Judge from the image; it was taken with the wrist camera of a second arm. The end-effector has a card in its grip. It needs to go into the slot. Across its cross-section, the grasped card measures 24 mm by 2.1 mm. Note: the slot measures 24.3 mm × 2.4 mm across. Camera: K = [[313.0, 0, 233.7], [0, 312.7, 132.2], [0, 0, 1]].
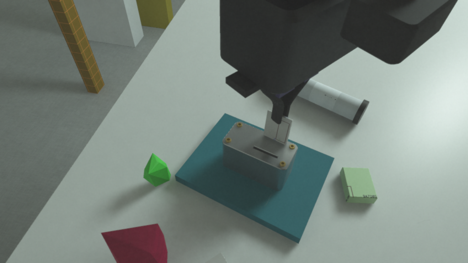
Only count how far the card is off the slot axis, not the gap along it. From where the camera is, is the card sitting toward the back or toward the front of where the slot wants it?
back
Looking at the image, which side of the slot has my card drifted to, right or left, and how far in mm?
Right, 6.8 mm
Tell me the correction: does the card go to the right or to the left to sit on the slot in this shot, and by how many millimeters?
To the left, 6.8 millimeters
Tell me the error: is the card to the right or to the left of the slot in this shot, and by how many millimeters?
To the right, 6.8 millimeters
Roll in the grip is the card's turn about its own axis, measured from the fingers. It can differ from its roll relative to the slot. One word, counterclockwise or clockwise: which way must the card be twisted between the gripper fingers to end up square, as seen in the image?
clockwise
